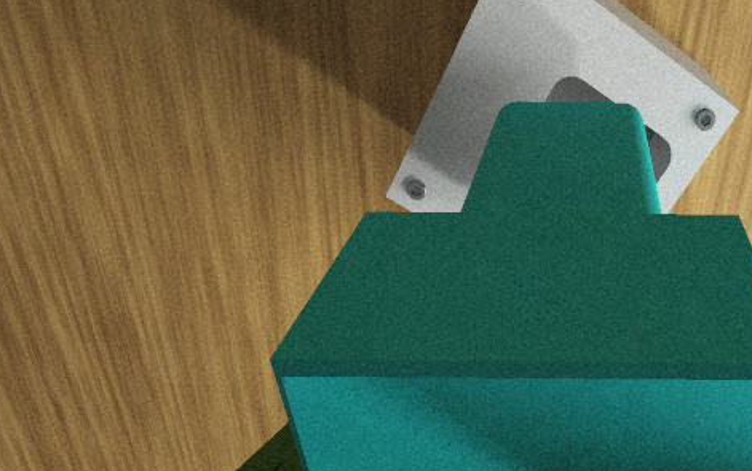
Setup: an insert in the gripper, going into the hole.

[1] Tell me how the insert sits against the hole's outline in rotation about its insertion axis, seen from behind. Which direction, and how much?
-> Counterclockwise, 32 degrees
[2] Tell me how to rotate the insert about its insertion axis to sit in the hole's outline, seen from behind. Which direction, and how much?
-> Clockwise, 32 degrees
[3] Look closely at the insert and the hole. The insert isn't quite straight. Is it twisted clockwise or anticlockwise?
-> anticlockwise
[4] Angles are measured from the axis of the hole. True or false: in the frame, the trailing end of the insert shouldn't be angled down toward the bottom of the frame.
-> True
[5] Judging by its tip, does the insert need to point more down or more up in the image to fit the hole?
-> down
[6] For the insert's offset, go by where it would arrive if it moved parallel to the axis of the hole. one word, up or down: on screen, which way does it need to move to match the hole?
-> down
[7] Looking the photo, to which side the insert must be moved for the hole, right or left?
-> Right
